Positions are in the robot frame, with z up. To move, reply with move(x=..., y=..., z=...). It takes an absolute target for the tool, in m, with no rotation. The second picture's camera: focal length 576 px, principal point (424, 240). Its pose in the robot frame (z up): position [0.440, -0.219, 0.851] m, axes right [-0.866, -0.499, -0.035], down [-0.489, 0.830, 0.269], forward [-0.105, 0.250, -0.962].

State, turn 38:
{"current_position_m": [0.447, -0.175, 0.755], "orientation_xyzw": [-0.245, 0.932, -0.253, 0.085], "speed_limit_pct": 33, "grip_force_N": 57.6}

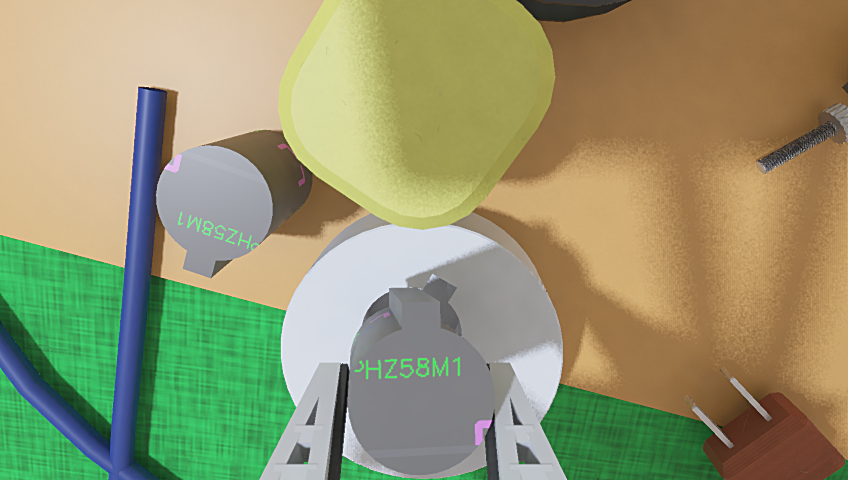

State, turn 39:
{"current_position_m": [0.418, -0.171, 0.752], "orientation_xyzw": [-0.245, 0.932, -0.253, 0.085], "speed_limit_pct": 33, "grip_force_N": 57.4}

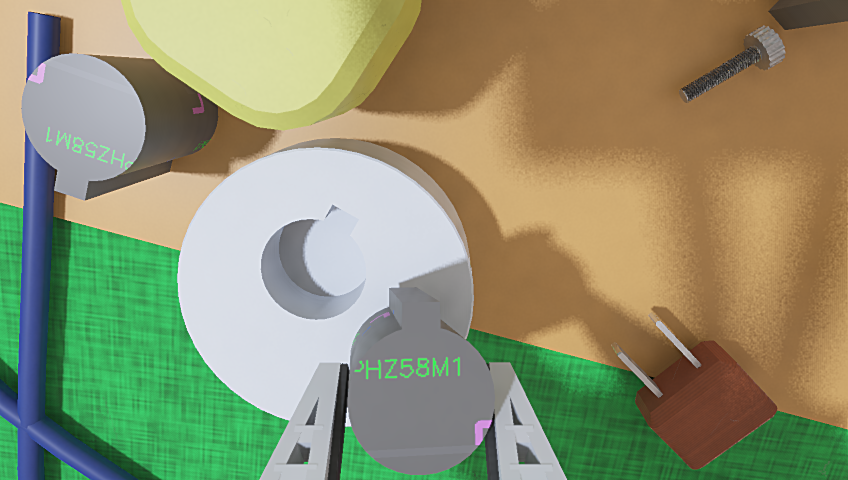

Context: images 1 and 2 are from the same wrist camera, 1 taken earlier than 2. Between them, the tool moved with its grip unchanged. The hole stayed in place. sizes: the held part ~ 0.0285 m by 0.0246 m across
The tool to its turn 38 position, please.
move(x=0.447, y=-0.175, z=0.755)
